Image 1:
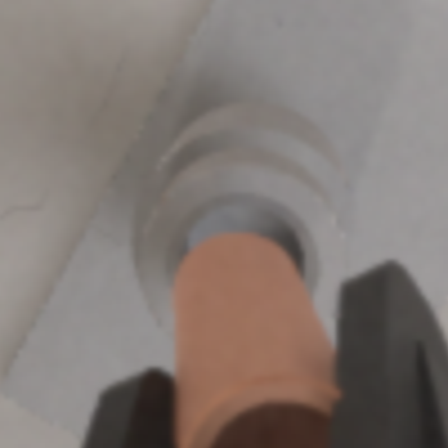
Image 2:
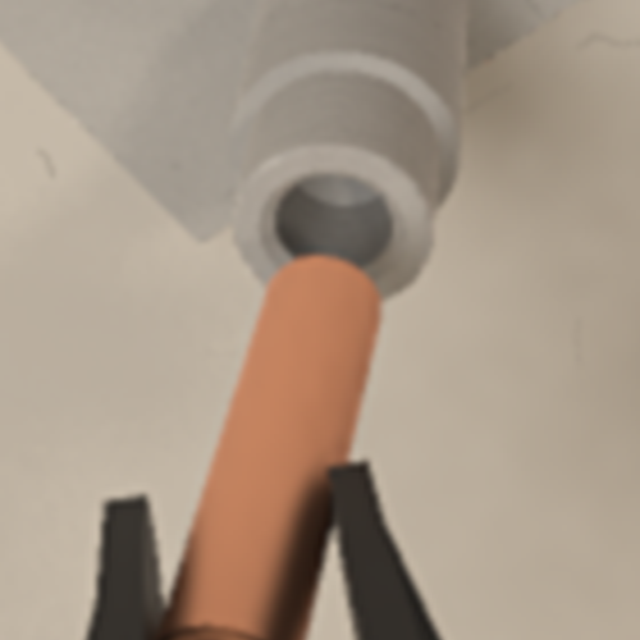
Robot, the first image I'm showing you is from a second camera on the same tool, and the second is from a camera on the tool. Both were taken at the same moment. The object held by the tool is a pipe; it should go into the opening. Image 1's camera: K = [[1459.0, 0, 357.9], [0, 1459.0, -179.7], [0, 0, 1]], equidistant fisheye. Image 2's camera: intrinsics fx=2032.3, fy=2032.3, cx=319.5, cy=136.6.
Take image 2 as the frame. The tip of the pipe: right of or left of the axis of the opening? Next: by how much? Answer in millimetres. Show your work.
Tip at (323, 305), opening at (332, 232)
Gap along the axis ≈ 11.3 mm
Pushed straight in, it lands at (334, 232)
Its miss has a component of 1.7 px right
Scale that way ≈ 10.77 px/mm
Offset = 1.7 / 10.77 = 0.2 mm
So: Right, 0.2 mm
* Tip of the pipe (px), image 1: (237, 294)
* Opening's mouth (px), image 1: (242, 267)
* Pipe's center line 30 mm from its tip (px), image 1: (261, 392)
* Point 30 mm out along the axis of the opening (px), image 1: (231, 347)
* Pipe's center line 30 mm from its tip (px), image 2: (260, 534)
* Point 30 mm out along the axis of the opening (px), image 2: (301, 446)
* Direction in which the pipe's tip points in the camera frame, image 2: [0.16, -0.51, 0.85]
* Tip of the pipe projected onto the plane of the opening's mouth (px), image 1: (241, 268)
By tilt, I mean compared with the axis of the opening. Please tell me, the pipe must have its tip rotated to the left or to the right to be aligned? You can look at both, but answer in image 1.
To the right.
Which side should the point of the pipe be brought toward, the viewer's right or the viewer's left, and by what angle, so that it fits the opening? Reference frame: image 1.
The viewer's right, 5°
